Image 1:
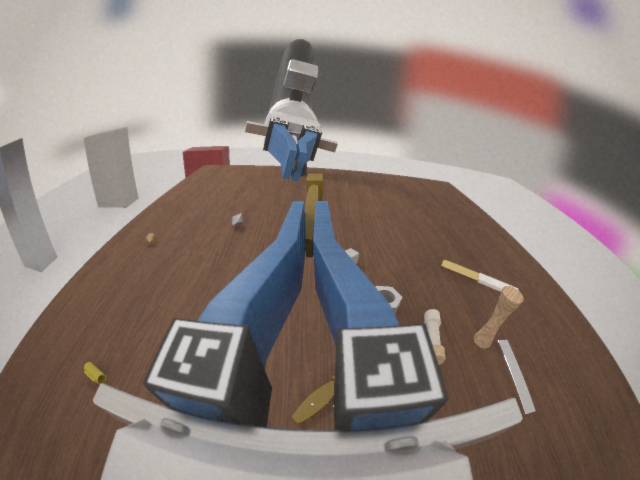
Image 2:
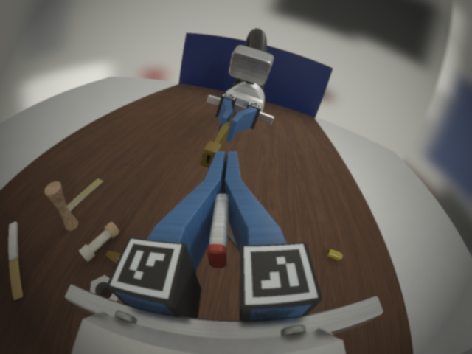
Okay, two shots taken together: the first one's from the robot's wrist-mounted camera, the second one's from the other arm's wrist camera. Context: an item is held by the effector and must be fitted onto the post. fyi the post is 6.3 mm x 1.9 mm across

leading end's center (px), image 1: (315, 183)
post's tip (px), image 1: (295, 167)
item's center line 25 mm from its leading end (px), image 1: (313, 199)
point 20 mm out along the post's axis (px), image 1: (297, 180)
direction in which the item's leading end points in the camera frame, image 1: [0.01, -0.53, 0.85]
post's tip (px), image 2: (227, 158)
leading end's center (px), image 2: (208, 159)
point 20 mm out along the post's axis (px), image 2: (229, 146)
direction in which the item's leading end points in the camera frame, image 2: [-0.16, 0.54, -0.83]
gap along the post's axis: 8.3 mm
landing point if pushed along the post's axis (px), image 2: (206, 165)
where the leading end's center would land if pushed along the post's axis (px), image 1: (314, 178)
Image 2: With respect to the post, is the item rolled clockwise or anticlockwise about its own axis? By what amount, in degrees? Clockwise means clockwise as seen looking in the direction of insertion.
16.4 deg anticlockwise
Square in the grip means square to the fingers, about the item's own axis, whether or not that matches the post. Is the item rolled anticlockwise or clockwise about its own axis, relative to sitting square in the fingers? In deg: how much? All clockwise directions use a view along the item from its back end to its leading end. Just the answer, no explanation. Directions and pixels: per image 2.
1.5 deg clockwise
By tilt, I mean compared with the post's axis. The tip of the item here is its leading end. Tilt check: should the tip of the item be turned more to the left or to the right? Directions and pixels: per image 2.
right
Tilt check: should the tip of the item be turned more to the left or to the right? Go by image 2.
right
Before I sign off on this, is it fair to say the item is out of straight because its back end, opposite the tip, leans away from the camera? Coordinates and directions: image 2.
No
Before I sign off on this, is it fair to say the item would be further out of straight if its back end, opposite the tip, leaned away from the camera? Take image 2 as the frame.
No
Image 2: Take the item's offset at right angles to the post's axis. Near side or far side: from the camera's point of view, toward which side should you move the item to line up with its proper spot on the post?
Near side
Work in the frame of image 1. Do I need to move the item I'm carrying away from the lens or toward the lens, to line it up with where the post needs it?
I need to move it toward the lens.
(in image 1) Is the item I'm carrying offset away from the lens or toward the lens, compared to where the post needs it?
It's offset away from the lens.
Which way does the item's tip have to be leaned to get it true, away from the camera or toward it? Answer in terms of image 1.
Toward
